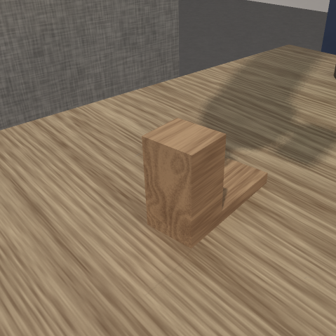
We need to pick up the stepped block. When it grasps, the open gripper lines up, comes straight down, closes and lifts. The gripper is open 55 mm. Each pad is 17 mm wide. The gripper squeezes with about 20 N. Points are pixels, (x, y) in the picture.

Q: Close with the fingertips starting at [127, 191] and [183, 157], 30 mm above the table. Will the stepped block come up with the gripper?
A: Yes
